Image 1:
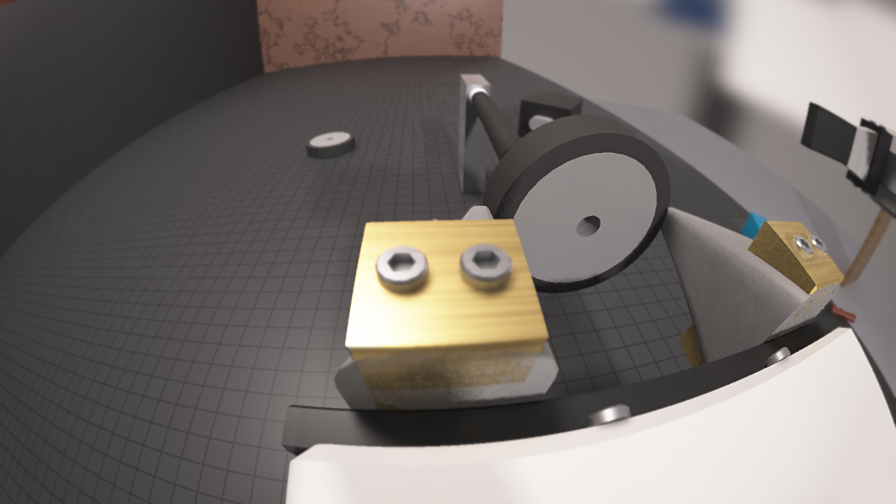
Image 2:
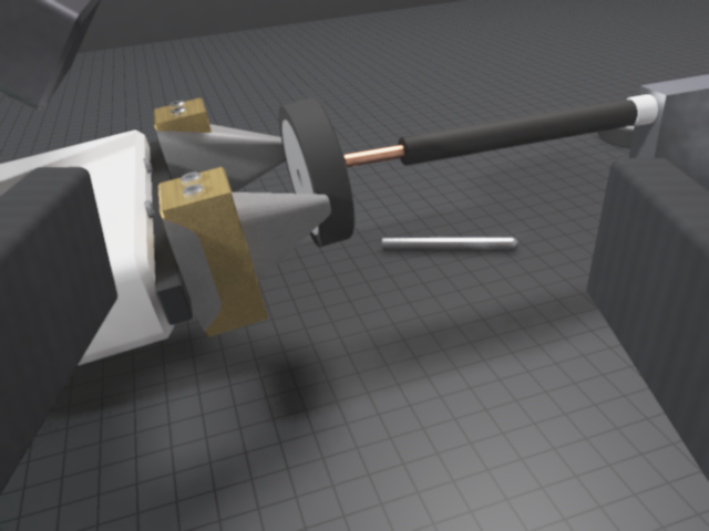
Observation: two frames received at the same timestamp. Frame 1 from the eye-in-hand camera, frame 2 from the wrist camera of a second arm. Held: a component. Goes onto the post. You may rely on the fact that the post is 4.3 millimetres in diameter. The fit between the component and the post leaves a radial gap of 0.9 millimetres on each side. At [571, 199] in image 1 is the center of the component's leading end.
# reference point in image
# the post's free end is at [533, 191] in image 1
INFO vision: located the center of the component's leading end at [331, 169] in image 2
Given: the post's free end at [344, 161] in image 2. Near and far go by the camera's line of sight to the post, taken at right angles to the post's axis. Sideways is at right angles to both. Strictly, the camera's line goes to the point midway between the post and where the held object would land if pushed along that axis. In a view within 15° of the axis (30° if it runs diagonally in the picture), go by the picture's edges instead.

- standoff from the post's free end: 6.4 mm
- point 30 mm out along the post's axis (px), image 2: [254, 176]
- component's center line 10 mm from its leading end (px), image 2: [301, 177]
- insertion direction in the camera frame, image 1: [-0.03, -0.61, 0.79]

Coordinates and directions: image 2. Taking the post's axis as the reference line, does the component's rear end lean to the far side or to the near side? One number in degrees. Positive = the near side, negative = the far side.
0.9

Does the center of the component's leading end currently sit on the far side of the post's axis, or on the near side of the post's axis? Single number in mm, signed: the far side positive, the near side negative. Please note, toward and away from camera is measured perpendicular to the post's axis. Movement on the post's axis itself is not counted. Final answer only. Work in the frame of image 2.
-8.0

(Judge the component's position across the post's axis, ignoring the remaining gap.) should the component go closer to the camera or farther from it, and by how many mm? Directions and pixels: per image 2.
farther from the camera, 8.0 mm
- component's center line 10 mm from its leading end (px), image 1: [587, 225]
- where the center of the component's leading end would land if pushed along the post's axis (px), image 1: [563, 187]
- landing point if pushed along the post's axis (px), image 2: [350, 166]

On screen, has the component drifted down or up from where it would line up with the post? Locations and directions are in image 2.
Down

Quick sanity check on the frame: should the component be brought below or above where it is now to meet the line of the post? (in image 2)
Above

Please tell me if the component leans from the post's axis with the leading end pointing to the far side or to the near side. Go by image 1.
near side

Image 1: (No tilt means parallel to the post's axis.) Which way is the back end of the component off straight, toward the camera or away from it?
Away from the camera, by 5.0°.
